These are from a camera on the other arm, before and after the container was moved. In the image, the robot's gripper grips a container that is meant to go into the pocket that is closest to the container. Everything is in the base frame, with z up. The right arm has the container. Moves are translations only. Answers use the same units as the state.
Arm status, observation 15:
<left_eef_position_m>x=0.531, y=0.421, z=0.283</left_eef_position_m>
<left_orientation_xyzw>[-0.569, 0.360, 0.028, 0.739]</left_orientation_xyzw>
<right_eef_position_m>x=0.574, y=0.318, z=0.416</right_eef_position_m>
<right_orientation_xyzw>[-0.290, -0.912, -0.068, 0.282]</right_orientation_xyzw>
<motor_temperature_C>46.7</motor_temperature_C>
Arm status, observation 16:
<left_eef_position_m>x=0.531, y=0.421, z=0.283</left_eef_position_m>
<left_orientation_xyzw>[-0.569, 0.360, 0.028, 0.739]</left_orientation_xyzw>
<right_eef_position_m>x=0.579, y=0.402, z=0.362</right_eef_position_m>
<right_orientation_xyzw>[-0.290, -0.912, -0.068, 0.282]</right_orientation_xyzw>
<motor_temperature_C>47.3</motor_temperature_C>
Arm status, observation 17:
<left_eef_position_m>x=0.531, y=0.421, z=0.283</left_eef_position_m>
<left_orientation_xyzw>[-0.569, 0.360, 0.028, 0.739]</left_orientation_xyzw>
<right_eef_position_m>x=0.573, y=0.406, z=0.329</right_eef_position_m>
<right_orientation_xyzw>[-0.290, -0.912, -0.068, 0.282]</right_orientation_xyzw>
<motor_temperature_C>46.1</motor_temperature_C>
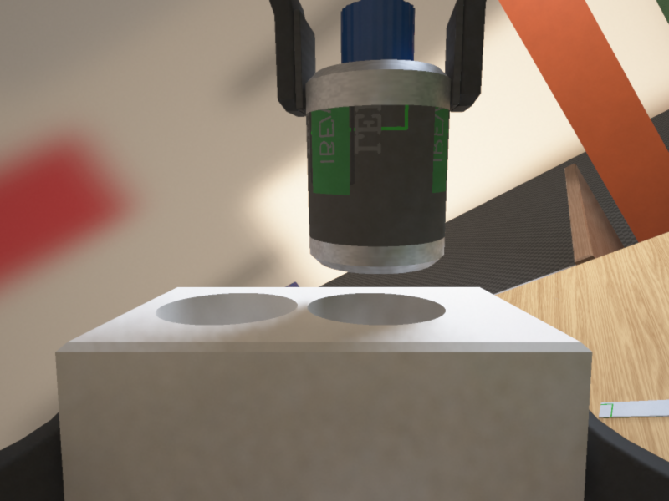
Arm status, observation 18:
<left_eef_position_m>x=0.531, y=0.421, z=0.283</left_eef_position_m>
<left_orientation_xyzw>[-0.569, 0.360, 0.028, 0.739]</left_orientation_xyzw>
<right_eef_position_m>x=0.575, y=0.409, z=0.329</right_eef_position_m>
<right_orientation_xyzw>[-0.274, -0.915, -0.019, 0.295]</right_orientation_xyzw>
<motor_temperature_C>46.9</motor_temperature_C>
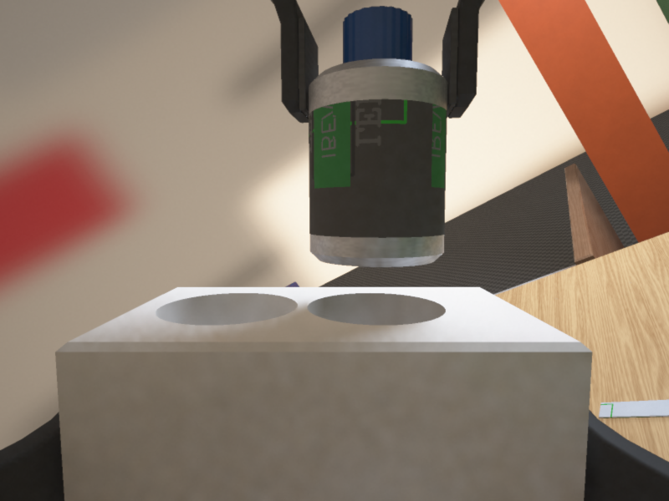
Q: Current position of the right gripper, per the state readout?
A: x=0.575, y=0.409, z=0.329
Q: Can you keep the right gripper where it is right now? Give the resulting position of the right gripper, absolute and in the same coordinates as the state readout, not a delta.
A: x=0.575, y=0.409, z=0.329
